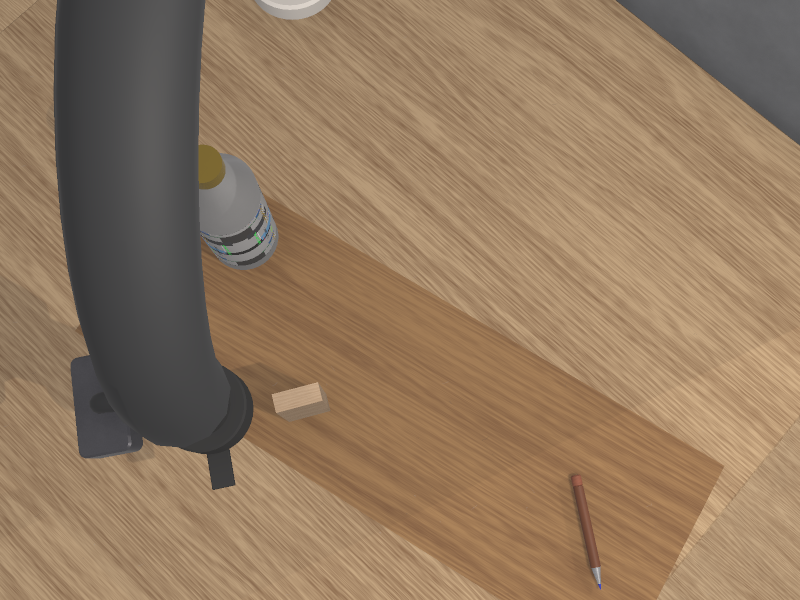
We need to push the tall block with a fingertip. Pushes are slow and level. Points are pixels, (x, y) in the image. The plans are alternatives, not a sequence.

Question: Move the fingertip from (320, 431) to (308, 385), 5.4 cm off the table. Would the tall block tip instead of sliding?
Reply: Yes

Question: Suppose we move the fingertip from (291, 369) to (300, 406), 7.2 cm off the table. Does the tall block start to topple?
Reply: Yes
